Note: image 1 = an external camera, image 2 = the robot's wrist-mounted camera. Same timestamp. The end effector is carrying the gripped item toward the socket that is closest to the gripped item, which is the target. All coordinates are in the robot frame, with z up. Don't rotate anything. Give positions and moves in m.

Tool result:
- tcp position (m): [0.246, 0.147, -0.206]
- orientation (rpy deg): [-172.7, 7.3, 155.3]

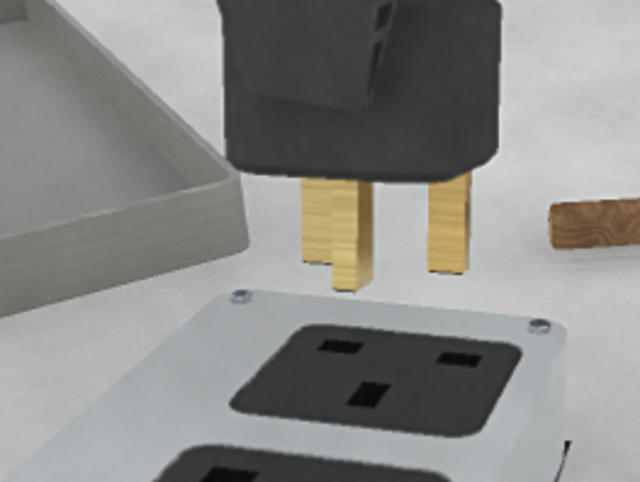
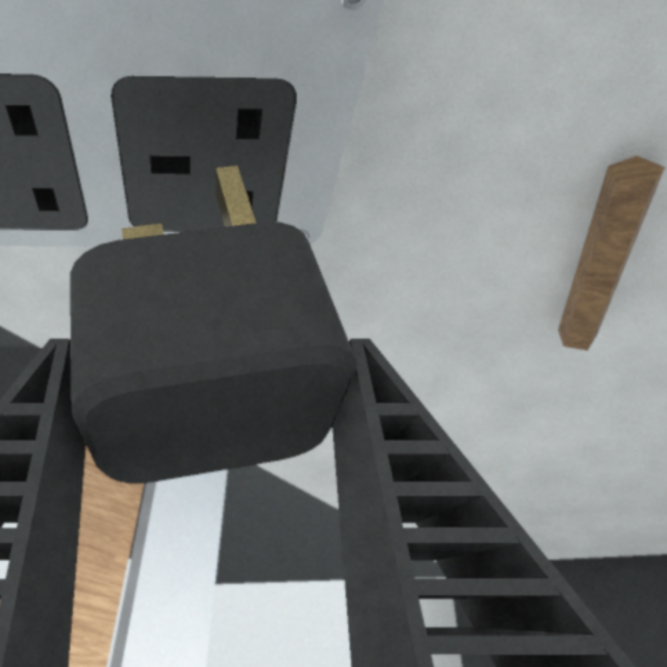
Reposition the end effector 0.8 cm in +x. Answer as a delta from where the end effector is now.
[0.008, 0.000, 0.000]
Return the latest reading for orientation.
[-172.7, 7.3, 155.3]
